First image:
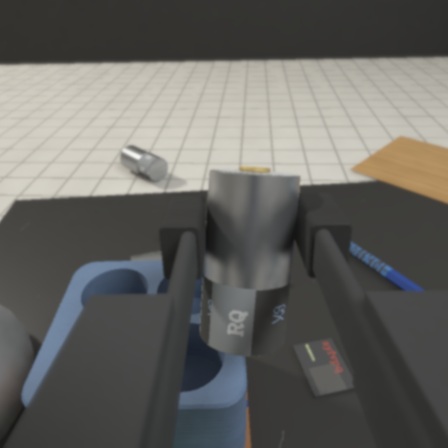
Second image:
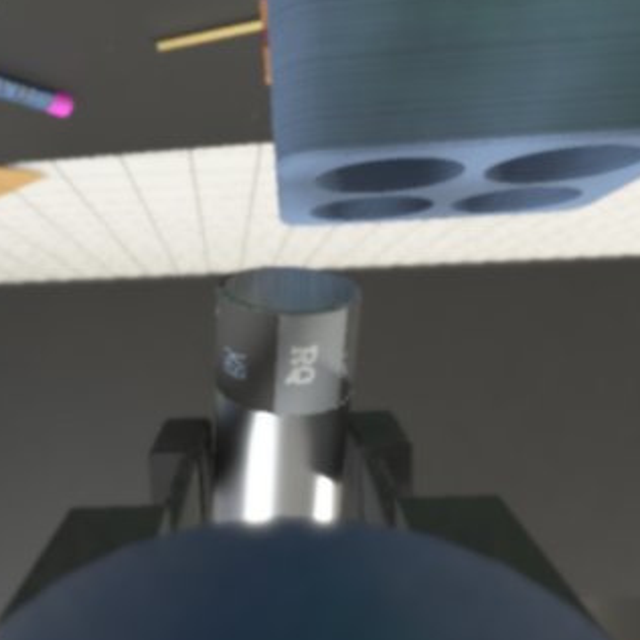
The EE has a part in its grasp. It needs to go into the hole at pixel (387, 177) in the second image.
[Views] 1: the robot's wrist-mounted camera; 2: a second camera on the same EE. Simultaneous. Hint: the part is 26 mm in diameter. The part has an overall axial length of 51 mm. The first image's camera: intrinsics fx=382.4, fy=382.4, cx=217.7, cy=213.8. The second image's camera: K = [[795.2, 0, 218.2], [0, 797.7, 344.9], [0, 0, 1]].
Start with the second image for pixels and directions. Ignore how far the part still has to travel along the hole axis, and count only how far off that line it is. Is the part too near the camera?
Yes
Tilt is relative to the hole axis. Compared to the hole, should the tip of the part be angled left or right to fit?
Left.
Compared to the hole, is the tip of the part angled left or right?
Right.
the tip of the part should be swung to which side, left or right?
left
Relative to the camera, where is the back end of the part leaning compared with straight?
Away from the camera
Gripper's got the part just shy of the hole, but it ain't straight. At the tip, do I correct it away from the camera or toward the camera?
Away
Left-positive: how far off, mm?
19.2 mm
